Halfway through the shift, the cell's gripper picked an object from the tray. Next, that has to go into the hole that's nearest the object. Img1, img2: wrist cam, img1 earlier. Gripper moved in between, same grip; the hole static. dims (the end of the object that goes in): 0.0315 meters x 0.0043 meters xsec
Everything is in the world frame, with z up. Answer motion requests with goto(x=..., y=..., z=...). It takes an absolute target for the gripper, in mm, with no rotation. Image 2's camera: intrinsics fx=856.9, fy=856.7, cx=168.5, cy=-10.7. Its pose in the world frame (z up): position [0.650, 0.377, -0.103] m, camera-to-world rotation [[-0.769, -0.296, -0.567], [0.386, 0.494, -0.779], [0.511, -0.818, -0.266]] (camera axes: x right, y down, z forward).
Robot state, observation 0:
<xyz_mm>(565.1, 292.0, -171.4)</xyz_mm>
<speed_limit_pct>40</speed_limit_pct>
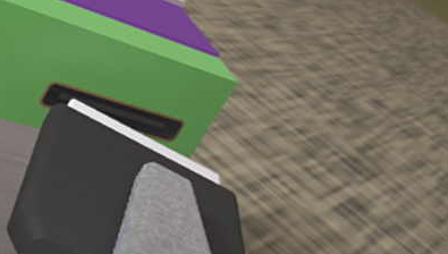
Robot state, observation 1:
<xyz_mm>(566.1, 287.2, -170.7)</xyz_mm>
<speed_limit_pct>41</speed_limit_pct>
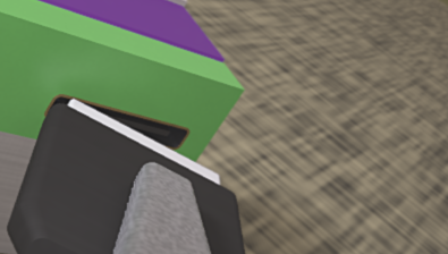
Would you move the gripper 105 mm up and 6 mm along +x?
goto(x=572.1, y=287.2, z=-65.7)

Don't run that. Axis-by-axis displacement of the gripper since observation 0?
(1.0, -4.8, 0.7)
